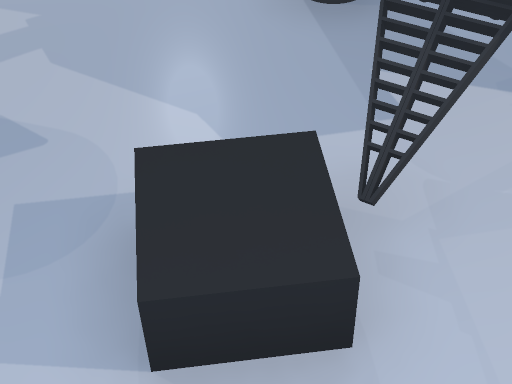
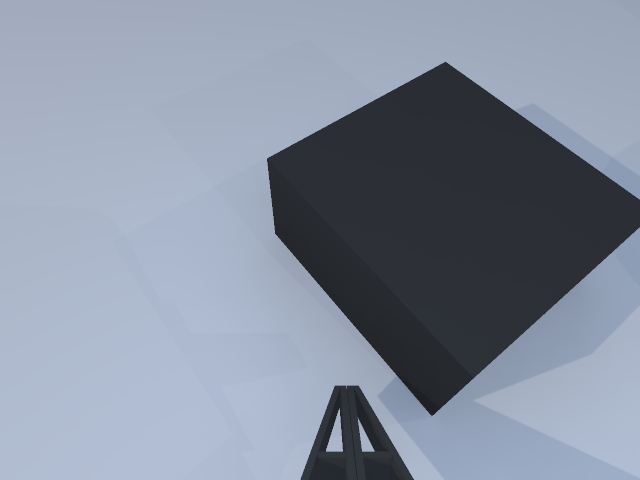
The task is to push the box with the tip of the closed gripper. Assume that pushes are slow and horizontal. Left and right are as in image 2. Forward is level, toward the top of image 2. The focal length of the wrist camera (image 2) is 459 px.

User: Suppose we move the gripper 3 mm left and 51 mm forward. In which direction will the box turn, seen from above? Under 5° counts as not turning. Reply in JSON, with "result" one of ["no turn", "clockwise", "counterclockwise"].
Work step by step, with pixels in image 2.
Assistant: The push goes from (346, 395) to (331, 234).
In image 2, it goes mostly up.
The center of mass is at (439, 224). Projected to the push's height, it's at (434, 235).
The push's line passes left of the center of mass.
Pushing up, left of the center of mass, turns it clockwise.
Answer: {"result": "clockwise"}
